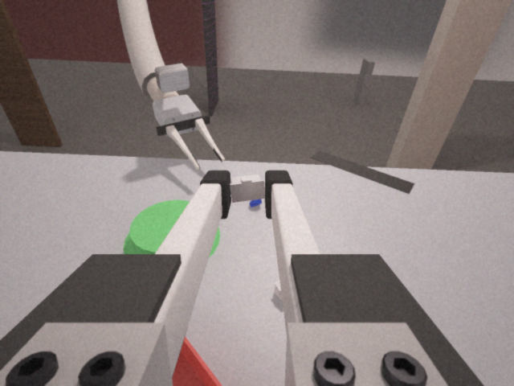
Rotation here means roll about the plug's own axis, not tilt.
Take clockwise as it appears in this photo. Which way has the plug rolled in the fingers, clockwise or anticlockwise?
anticlockwise
